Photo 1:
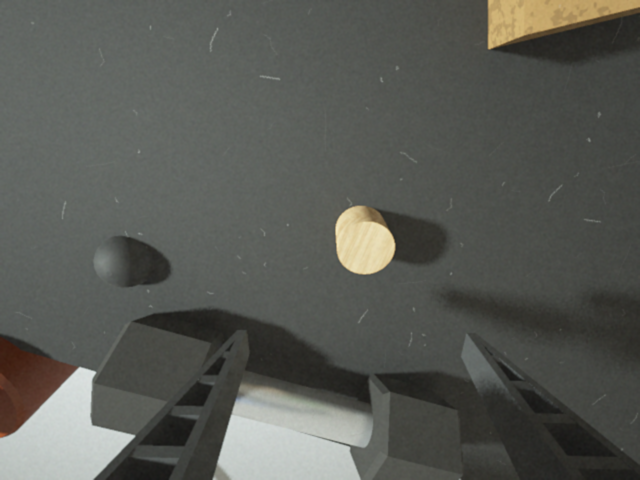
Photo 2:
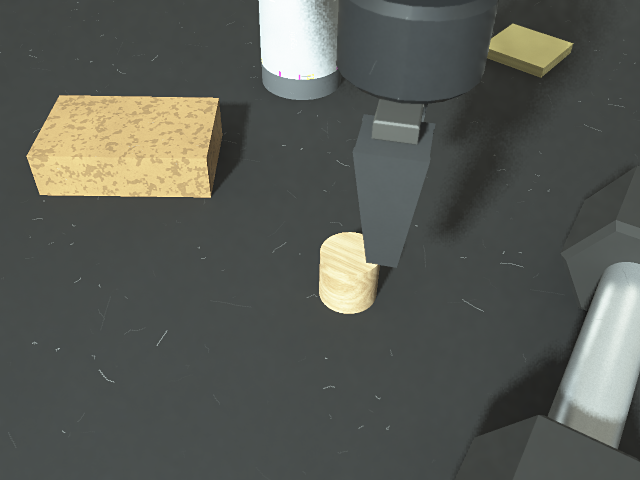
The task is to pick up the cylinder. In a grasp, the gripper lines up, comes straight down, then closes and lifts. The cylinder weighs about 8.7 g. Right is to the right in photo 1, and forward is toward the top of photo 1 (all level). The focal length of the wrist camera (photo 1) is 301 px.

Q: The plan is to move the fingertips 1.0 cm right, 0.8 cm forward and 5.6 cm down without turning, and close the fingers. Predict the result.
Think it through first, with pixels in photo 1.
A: Open fingertips: (292, 254) and (441, 255)
Their height above the table: 1.4 cm
Way in: clear.
The fingers overlap it by 1.1 cm from their tips.
Width at the pads: 2.5 cm
Once gripped, the pads press on it about 15° from head-on.
Weight: about 8.7 g
Center of mass: (362, 238), 0.9 cm horizontally from the middle of where it's gripped
The pads can hold that.
Answer: It's held firmly, and lifts cleanly.
